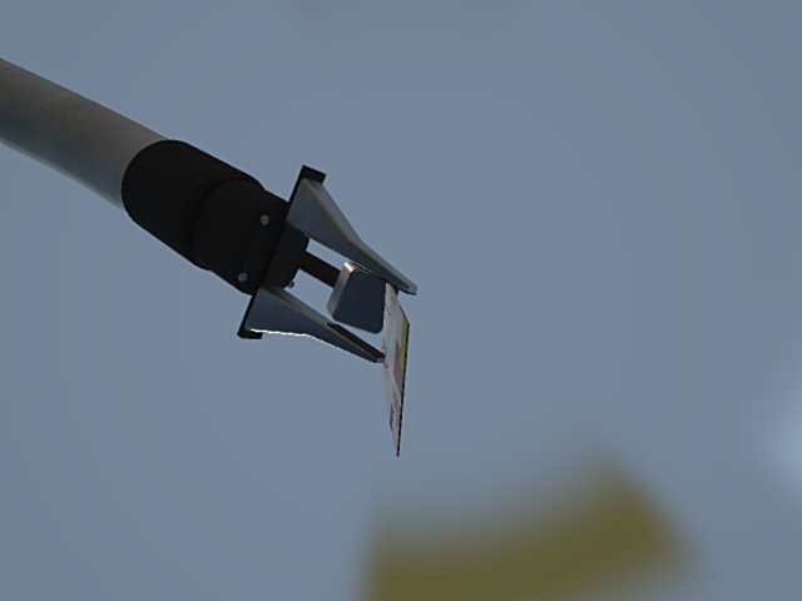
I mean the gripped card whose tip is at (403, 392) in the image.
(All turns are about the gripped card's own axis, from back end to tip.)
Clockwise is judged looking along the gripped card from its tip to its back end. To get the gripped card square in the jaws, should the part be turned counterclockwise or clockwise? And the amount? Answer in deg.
Clockwise, 19°
